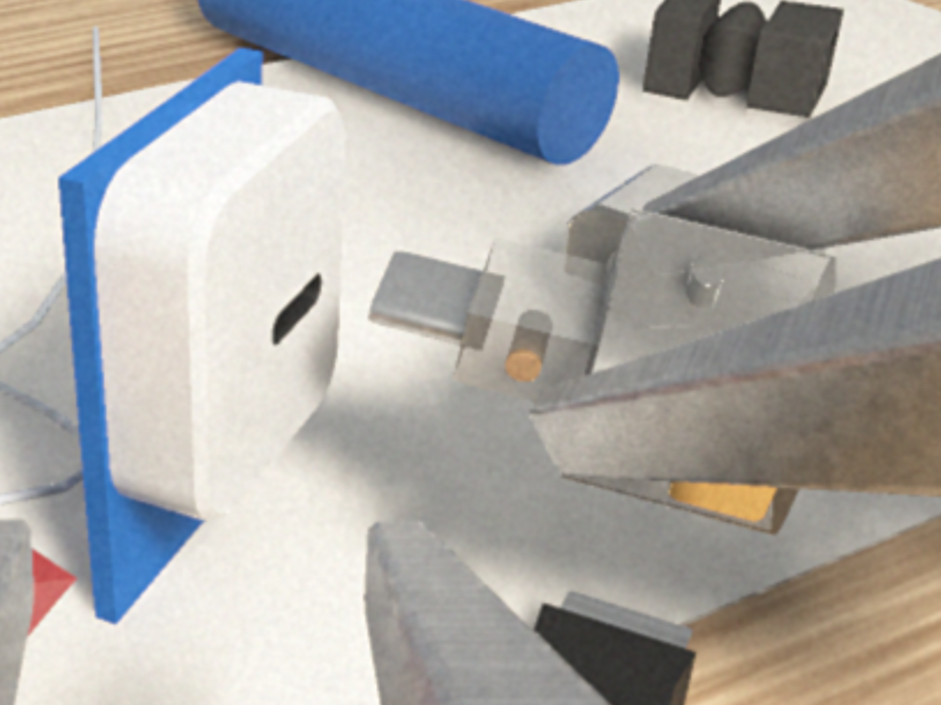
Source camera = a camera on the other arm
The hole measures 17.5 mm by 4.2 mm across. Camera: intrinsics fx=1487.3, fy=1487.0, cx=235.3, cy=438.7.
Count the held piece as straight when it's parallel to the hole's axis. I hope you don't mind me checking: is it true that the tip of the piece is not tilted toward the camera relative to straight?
No
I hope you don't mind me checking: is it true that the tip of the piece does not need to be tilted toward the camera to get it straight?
Yes
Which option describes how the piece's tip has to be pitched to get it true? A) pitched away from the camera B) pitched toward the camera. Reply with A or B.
A
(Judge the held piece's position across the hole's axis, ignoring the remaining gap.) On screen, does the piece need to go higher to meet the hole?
No
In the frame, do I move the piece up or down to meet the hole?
down
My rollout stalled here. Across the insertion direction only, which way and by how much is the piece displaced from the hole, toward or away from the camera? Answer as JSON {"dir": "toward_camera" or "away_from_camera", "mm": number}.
{"dir": "toward_camera", "mm": 5}
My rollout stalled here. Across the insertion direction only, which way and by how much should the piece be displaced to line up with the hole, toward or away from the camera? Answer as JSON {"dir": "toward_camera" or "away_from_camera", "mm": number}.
{"dir": "away_from_camera", "mm": 5}
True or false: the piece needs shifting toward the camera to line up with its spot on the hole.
False
